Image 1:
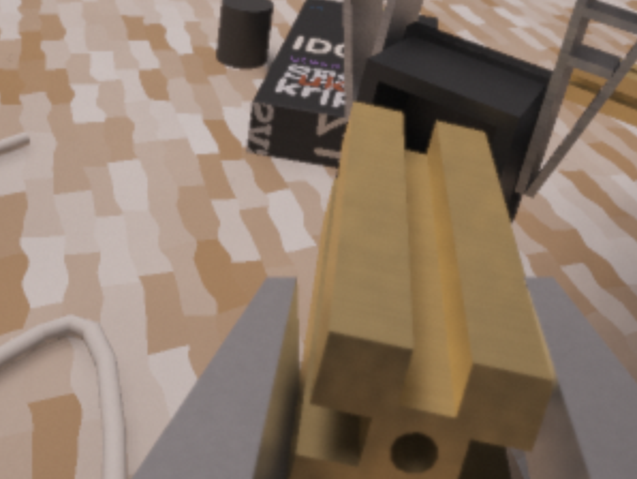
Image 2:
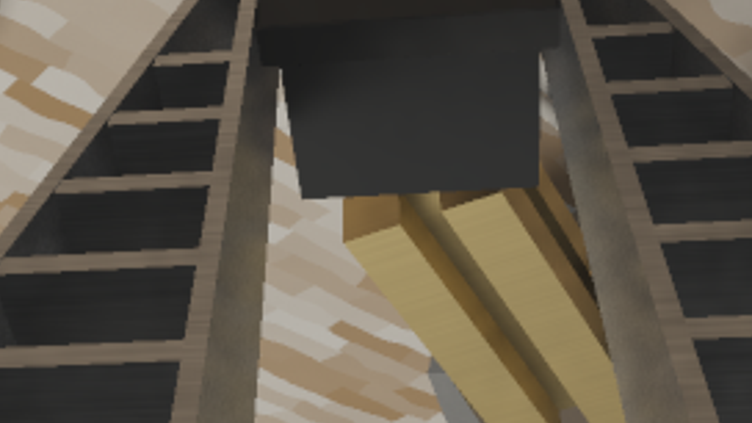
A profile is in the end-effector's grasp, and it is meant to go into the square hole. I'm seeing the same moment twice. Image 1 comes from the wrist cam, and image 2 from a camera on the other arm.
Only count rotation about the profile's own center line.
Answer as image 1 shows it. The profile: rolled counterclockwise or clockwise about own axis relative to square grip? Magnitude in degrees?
clockwise, 14.1°

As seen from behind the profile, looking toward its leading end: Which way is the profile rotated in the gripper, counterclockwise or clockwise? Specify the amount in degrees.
clockwise, 14.1°

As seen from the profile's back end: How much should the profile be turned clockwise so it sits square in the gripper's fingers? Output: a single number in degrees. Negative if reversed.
-14.1

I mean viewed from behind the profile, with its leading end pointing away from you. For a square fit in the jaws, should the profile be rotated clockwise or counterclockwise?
counterclockwise
